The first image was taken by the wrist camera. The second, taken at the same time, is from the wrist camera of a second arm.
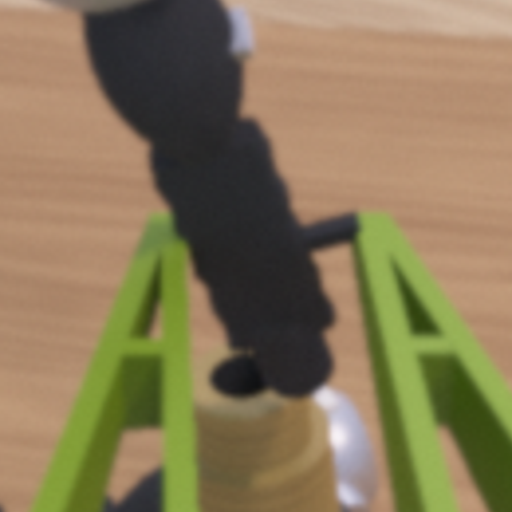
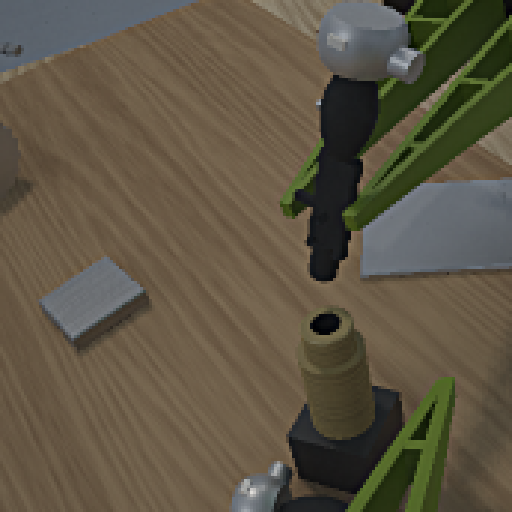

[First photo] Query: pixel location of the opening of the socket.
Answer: (244, 375)
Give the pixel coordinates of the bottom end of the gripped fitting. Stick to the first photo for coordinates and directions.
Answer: (300, 372)
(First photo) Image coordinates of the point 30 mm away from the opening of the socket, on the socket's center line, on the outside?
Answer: (209, 141)
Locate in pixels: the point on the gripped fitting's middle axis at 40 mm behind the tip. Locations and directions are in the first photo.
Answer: (180, 88)
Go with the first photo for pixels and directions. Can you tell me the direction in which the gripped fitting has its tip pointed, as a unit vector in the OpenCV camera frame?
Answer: [0.31, 0.66, 0.68]
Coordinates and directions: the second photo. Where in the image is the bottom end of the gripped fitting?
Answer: (322, 273)
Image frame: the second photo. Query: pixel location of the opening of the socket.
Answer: (325, 324)
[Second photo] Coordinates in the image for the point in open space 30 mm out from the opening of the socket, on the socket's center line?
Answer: (307, 223)
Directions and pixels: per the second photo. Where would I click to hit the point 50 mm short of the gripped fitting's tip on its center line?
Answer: (353, 87)
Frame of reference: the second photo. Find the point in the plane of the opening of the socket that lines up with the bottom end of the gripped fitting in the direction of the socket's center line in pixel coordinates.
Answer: (326, 294)
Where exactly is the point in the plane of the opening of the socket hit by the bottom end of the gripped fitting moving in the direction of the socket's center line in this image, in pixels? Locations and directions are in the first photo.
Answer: (306, 422)
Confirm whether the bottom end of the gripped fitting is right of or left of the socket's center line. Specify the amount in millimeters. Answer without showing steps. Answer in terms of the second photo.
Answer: right, 1.5 mm
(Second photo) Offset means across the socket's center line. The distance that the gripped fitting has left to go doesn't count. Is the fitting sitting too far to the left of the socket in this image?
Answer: No
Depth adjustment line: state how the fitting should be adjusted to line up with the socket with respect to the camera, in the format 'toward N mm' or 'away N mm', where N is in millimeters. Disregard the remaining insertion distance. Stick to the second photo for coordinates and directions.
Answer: toward 10.5 mm
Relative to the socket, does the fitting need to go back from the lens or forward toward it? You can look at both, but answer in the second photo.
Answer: Forward toward the lens, 10.5 mm.
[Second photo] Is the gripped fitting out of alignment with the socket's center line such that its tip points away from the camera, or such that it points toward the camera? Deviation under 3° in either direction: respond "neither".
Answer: neither
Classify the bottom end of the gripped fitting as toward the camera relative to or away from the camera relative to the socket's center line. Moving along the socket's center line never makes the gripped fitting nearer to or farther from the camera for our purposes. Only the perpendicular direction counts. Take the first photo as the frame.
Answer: toward
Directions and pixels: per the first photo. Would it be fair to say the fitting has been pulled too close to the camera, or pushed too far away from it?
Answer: pulled
